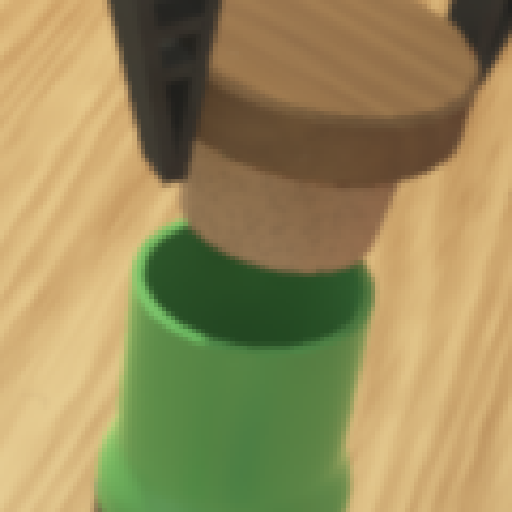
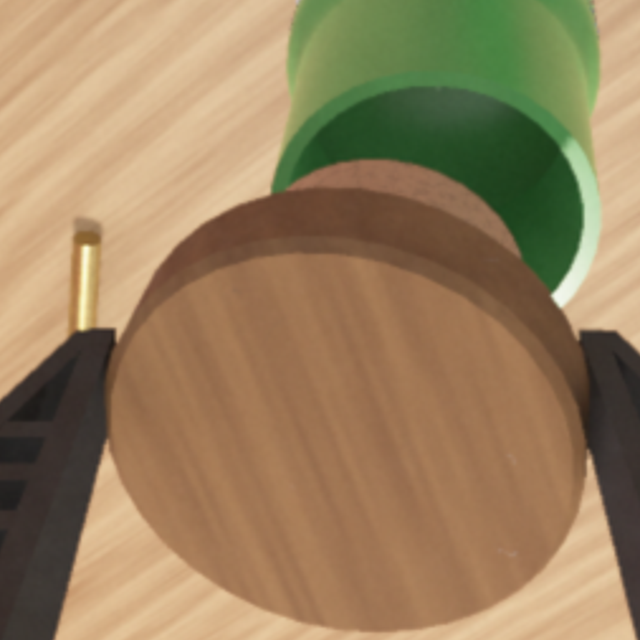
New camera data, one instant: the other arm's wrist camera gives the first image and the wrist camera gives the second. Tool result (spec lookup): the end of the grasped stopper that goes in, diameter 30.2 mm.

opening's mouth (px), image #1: [253, 280]
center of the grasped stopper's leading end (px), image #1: [277, 213]
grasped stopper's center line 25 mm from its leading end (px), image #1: [321, 47]
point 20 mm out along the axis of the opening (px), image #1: [272, 154]
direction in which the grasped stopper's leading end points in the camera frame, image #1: [-0.15, 0.69, 0.71]
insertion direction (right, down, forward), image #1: [-0.05, 0.67, 0.74]
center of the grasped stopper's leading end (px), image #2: [386, 284]
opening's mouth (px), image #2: [433, 219]
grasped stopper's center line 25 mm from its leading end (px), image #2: [340, 442]
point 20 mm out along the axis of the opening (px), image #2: [426, 333]
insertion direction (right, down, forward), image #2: [0.07, -0.45, 0.89]
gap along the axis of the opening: 7.9 mm
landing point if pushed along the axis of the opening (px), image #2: [390, 241]
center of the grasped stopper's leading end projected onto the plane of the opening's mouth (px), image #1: [270, 261]
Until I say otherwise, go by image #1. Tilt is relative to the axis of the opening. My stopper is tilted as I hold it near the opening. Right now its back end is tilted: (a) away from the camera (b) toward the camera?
a
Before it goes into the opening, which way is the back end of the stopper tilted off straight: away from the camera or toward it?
The back end is tilted 3° away from the camera.
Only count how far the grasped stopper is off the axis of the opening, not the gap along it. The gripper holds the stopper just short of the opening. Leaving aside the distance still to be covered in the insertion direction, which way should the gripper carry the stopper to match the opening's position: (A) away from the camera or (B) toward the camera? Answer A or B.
B
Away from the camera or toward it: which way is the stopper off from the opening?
away
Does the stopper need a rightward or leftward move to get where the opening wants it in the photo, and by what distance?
Leftward, 1.9 mm
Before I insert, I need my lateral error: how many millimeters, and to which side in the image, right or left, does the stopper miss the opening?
1.9 mm, right
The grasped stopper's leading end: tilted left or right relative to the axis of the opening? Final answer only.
left
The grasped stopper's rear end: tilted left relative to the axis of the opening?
no
